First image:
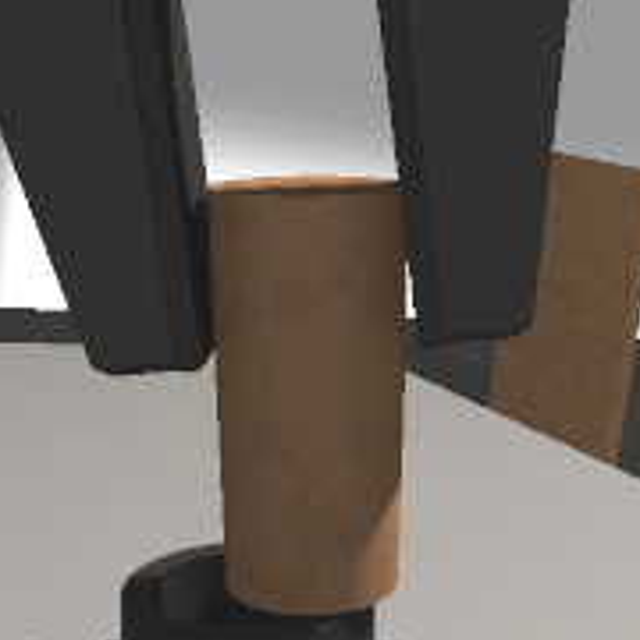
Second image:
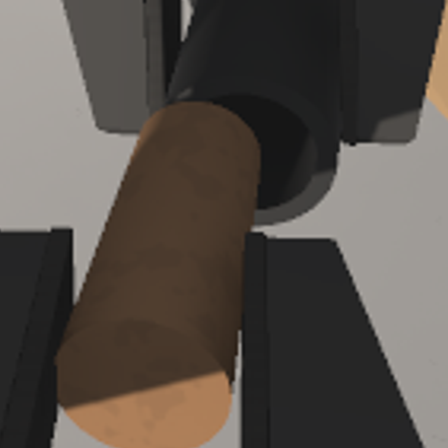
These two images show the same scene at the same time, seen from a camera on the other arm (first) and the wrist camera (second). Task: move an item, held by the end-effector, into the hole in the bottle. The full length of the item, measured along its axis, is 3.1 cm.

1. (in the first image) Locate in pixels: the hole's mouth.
(248, 586)

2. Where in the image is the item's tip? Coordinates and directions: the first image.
(312, 579)

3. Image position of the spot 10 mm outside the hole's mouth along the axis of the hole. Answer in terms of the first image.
(246, 461)

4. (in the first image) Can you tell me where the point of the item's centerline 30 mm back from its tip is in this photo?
(308, 195)

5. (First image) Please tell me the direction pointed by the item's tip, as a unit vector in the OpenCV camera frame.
[0.01, 1.00, 0.10]

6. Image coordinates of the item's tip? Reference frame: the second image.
(198, 153)

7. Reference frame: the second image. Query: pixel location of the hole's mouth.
(245, 153)

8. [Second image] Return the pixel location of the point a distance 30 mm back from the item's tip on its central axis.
(142, 381)

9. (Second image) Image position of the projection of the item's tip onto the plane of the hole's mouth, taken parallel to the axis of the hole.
(199, 149)

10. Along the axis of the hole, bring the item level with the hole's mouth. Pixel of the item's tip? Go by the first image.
(312, 587)

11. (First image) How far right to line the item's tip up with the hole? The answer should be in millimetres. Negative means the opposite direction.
-4.9

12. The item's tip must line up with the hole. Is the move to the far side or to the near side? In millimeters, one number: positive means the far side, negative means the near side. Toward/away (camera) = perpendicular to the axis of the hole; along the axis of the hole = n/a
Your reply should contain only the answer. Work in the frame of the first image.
0.6

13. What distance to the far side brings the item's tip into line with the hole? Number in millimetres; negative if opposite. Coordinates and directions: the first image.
0.6

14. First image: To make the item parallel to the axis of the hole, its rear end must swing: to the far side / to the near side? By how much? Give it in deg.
0°
